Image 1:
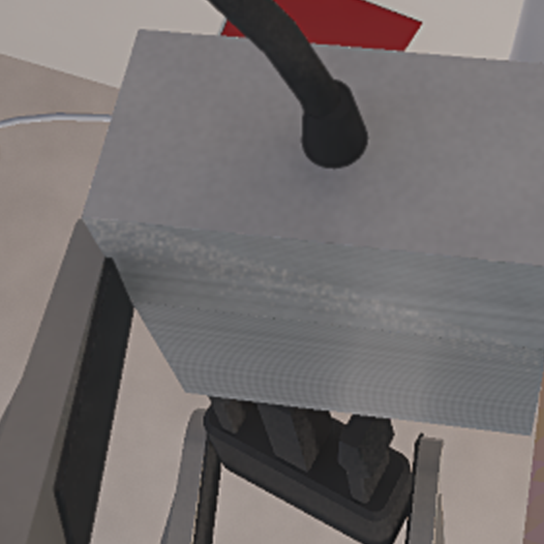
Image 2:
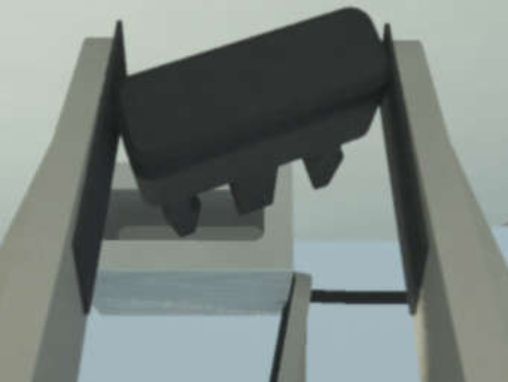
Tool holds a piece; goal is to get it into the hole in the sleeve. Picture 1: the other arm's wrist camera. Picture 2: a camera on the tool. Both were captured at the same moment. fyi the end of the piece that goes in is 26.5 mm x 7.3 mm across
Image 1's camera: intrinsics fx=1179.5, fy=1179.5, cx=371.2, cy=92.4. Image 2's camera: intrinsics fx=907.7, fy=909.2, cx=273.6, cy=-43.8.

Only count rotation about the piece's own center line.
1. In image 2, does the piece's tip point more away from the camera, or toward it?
Away

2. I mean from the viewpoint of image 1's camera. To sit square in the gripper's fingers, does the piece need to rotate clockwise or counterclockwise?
Counterclockwise
